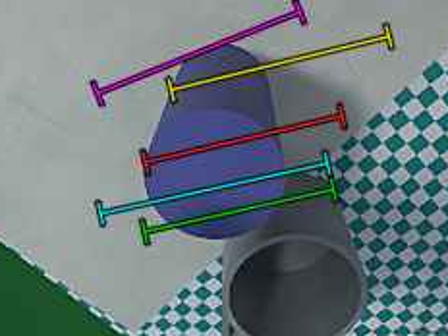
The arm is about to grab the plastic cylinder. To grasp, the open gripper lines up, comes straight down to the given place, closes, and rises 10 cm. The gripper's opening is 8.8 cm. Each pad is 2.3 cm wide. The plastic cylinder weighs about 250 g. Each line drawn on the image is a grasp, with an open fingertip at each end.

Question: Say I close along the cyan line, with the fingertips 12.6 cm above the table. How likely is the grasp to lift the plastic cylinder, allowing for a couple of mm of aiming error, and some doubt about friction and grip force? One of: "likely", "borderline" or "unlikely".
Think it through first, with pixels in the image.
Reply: Open fingertips: [100, 213] and [327, 163]
Way in: clear.
Between the pads: nothing. They close 0.6 cm short of it.
Answer: unlikely
